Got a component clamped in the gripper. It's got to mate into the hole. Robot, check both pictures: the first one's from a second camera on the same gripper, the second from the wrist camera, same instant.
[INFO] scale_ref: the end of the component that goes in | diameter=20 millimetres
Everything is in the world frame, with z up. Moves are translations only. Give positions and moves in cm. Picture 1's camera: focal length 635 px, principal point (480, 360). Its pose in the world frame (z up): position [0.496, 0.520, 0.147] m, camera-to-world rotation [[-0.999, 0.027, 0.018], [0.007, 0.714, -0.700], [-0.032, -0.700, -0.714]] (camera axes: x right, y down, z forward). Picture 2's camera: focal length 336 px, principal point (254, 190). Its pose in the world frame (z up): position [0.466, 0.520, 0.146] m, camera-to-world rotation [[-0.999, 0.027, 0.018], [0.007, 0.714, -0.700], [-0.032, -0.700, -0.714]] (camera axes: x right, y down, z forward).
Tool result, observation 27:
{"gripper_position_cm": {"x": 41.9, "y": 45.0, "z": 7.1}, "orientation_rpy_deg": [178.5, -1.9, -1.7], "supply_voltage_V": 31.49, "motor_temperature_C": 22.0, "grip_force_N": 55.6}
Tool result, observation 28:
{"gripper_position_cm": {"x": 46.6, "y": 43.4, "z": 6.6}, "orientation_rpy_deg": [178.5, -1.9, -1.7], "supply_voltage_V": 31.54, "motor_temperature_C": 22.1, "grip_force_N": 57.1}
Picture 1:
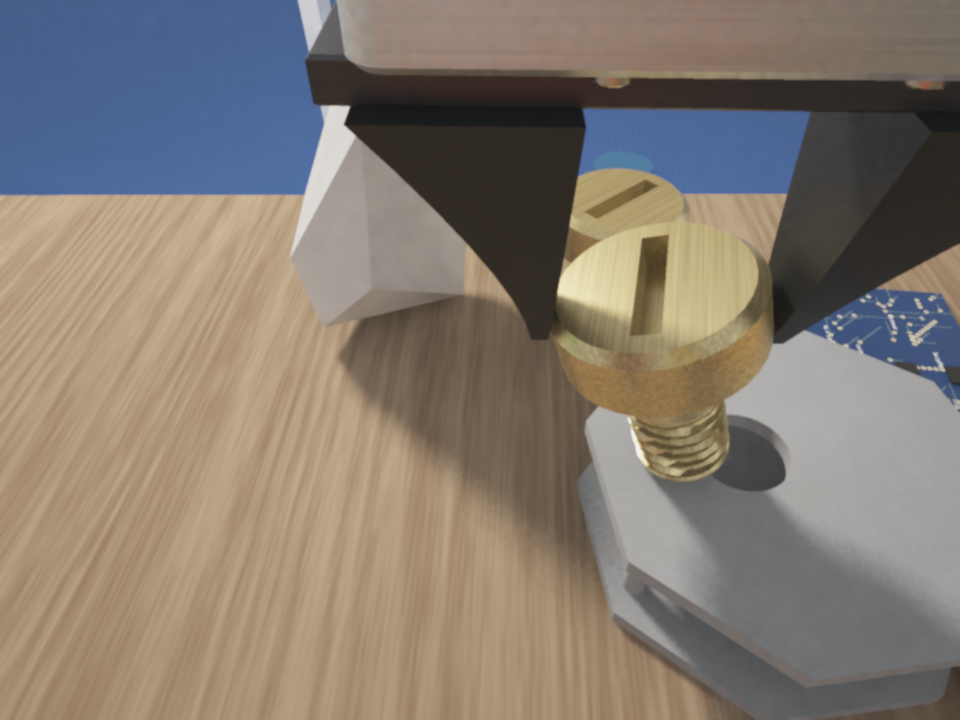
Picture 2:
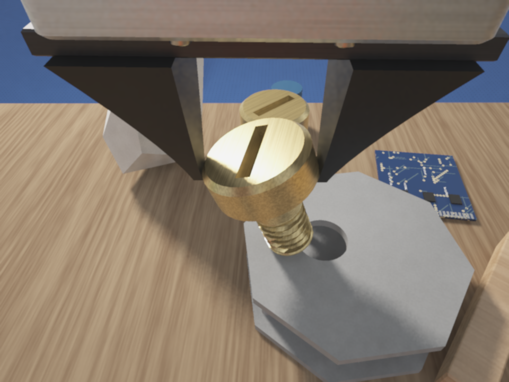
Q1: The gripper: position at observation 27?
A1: {"x": 41.9, "y": 45.0, "z": 7.1}
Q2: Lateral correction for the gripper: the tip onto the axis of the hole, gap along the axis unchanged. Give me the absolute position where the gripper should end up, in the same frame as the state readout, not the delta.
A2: {"x": 45.2, "y": 43.4, "z": 6.6}
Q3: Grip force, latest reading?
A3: 57.1 N
